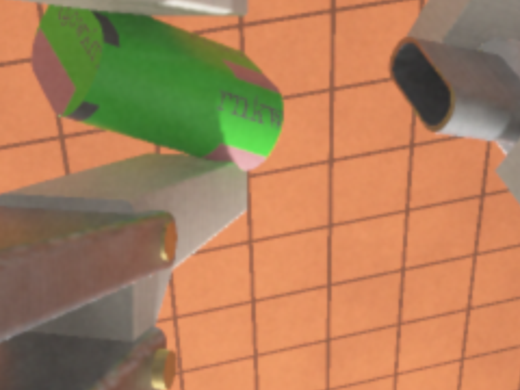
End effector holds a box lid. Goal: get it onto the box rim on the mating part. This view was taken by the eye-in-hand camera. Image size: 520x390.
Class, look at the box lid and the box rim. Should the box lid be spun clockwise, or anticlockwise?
clockwise
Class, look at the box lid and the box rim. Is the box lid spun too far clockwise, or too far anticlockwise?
anticlockwise
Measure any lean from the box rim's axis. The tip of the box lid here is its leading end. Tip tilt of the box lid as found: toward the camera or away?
As found, the tip is tilted 6° away from the camera.
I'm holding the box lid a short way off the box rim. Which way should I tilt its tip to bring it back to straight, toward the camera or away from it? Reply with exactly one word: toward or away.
toward
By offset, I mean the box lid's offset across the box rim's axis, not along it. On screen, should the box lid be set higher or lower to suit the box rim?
higher
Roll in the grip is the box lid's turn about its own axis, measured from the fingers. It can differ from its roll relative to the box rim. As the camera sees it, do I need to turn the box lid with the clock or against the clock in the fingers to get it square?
against
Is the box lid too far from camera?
Yes
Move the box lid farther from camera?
No
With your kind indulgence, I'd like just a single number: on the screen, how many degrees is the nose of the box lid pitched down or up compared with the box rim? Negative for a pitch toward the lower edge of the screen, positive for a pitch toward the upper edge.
-9°
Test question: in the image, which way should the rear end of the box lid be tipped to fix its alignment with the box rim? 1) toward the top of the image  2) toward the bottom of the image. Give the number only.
2
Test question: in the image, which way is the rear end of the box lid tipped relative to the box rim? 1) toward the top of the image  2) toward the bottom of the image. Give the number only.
1
